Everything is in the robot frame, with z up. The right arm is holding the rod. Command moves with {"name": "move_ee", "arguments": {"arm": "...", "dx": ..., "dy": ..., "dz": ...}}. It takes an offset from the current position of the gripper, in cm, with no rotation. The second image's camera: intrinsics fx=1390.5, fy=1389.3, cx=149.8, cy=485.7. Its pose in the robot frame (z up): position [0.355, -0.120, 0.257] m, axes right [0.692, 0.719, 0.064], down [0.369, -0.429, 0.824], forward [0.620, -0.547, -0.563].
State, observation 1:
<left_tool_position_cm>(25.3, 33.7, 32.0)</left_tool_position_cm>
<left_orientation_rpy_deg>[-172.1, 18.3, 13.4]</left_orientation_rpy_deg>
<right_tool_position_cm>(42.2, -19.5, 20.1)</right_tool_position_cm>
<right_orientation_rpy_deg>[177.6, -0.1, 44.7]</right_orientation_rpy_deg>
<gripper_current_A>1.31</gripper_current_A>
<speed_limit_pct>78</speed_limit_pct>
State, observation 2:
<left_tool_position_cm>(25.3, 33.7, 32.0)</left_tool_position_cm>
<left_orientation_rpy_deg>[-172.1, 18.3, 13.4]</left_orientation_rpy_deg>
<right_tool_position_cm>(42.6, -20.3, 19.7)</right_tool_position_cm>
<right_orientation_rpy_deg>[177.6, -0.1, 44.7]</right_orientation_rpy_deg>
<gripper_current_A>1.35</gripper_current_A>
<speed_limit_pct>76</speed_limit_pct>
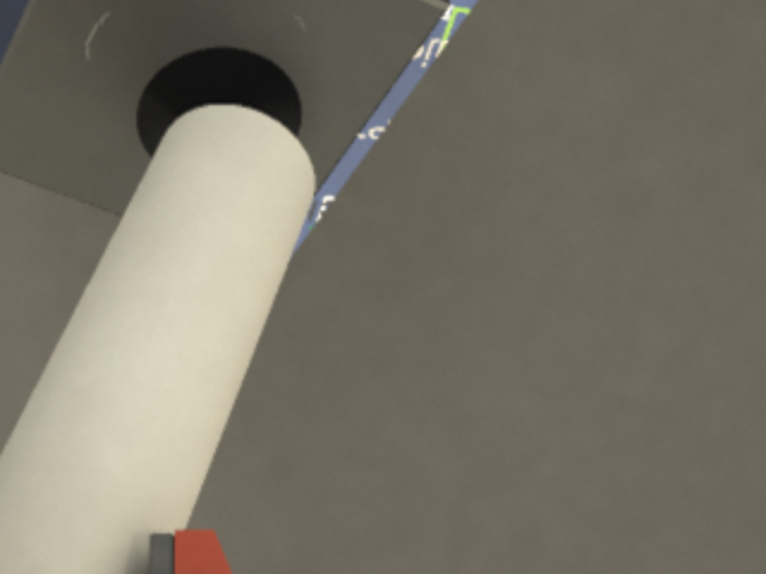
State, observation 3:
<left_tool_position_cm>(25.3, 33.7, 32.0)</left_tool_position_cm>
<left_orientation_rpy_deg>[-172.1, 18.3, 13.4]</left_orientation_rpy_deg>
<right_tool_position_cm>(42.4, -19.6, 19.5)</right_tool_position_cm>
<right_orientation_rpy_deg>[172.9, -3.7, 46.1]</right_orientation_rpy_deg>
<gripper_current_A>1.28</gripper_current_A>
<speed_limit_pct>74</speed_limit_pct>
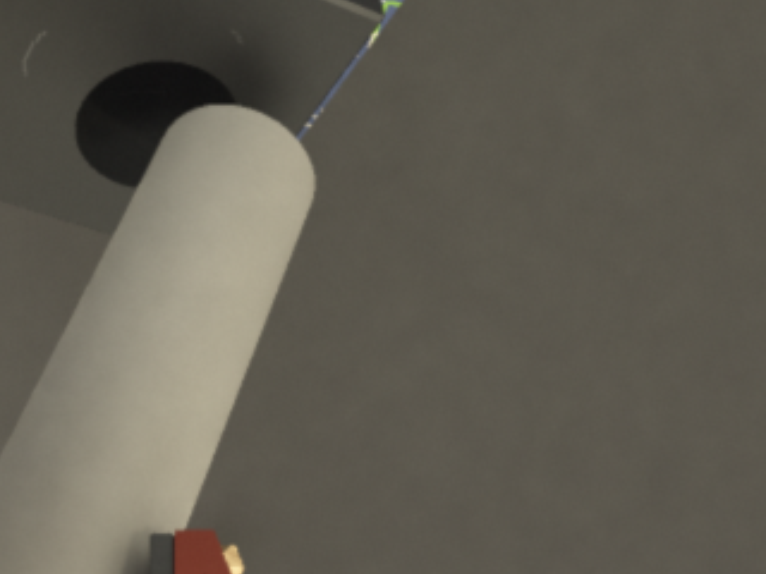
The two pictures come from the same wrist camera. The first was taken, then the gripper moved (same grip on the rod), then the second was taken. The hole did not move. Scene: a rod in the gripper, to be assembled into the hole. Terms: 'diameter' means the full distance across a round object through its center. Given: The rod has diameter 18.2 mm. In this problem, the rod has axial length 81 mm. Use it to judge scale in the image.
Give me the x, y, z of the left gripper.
(25.3, 33.7, 32.0)

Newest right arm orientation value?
[172.9, -3.7, 46.1]
